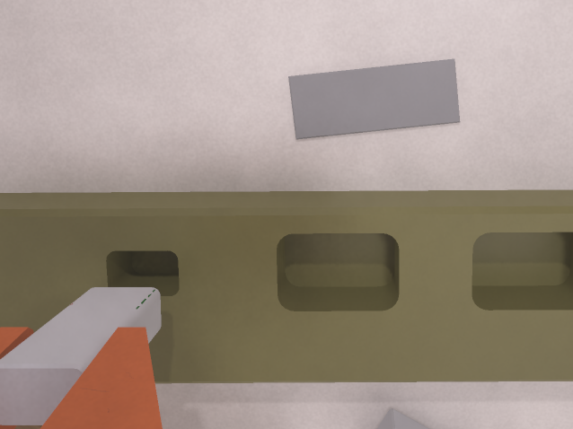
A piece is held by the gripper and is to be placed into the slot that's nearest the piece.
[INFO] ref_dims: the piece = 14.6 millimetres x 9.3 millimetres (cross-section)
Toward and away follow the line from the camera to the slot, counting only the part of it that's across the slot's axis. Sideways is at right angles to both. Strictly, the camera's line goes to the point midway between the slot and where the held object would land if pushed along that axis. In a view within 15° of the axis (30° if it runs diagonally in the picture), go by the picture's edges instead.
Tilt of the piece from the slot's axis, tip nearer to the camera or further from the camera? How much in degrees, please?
further, 1 degree
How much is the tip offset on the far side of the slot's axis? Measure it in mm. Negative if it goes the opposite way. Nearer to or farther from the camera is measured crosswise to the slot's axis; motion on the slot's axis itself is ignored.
2.0
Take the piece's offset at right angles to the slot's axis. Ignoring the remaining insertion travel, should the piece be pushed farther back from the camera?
No.
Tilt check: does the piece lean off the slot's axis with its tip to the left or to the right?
right
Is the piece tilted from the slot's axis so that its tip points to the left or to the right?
right
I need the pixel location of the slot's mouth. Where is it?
(142, 273)
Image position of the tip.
(125, 309)
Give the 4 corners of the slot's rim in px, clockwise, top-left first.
(105, 250), (177, 250), (179, 296), (108, 296)
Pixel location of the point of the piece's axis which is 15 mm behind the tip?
(83, 350)
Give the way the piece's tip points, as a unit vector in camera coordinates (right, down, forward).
[0.00, -0.07, 1.00]
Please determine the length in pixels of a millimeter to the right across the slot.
4.6
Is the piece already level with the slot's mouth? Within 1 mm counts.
no
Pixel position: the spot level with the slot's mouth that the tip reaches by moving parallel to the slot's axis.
(145, 287)
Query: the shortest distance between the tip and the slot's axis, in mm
3.2 mm
